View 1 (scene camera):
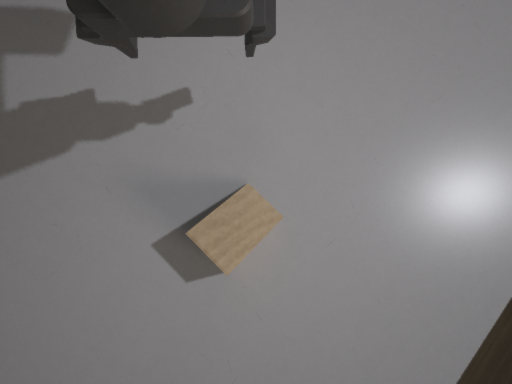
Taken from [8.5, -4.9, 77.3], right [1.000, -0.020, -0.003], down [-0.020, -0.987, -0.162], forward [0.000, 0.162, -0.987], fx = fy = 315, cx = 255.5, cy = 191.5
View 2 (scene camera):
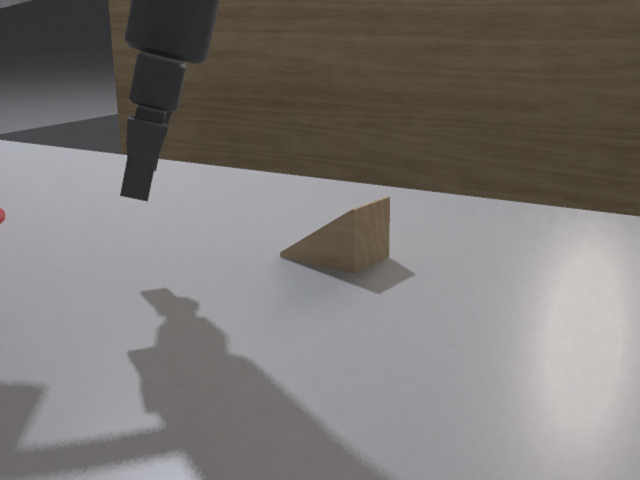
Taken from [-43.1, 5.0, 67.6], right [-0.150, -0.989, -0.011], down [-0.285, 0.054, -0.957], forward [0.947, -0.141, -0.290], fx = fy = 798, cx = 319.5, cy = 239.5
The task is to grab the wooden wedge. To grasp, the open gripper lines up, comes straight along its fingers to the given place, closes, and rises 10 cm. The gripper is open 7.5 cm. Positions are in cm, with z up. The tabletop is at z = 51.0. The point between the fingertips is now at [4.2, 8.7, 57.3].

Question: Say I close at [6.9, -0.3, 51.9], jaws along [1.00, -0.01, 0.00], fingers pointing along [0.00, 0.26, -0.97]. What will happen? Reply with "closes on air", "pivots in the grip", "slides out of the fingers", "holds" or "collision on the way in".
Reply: slides out of the fingers
